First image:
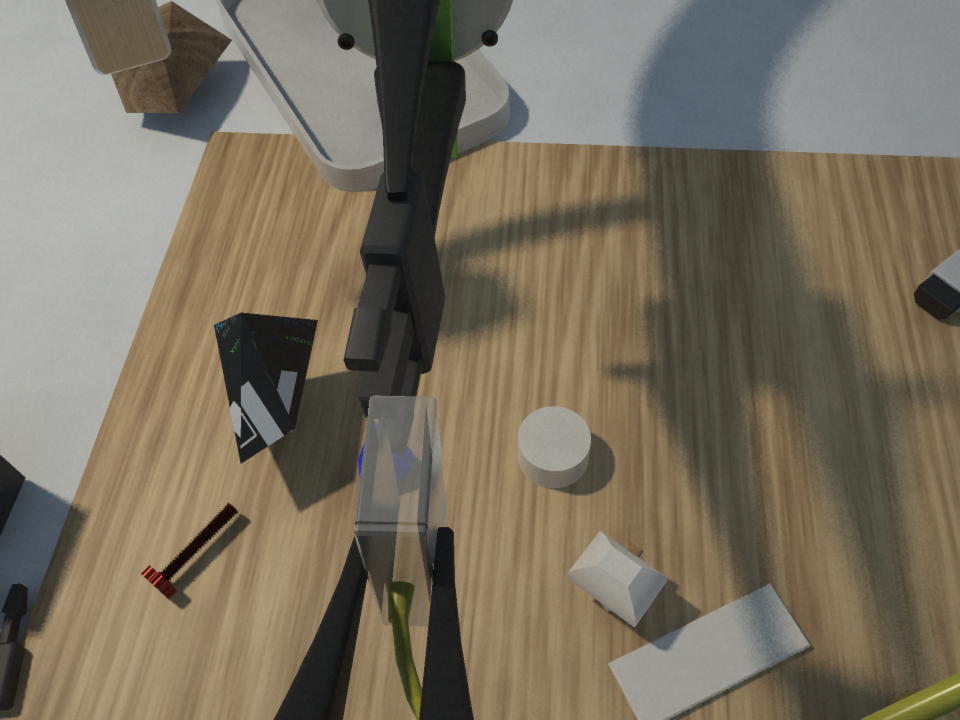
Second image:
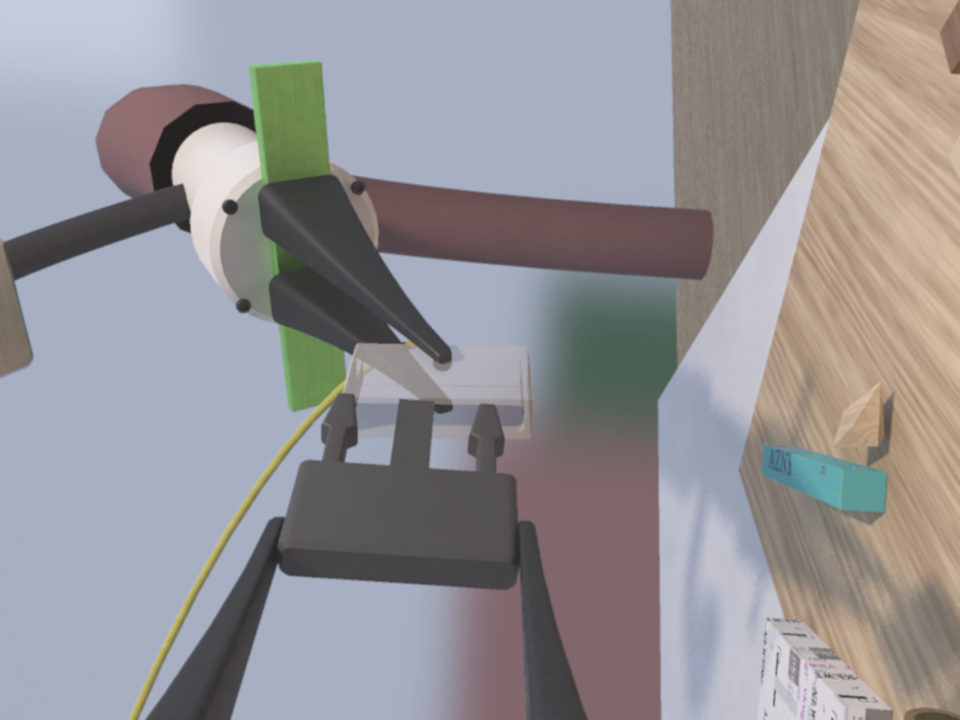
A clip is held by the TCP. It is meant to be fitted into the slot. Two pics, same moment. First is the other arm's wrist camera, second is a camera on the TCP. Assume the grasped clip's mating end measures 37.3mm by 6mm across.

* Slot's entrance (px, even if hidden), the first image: (412, 456)
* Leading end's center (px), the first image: (376, 410)
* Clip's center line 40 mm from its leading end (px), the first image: (412, 253)
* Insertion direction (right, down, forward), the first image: [-0.03, 0.81, -0.58]
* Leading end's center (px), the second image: (416, 409)
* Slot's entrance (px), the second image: (437, 418)
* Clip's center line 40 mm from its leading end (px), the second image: (400, 550)
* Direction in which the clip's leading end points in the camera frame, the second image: [0.01, -0.56, 0.83]
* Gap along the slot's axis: 7.6 mm
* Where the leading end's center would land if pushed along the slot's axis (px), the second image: (418, 391)
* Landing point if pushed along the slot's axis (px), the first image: (372, 445)
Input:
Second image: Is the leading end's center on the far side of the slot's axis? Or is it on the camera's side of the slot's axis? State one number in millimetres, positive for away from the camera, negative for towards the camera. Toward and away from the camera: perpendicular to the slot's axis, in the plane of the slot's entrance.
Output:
-6.5
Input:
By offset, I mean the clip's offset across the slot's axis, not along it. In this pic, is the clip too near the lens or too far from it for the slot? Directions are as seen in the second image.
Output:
Too near
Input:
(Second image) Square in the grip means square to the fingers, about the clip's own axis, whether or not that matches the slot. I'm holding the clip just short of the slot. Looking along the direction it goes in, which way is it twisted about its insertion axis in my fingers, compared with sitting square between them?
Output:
Clockwise
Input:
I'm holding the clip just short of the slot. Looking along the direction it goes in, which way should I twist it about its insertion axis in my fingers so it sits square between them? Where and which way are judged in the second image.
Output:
Counterclockwise
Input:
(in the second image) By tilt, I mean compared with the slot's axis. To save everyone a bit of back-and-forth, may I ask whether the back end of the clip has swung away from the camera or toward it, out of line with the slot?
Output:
Away
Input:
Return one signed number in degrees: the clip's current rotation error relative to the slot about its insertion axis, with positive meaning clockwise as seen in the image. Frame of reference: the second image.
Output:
4.2
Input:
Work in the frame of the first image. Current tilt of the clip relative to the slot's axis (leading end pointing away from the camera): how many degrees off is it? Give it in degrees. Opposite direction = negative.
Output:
+0.9
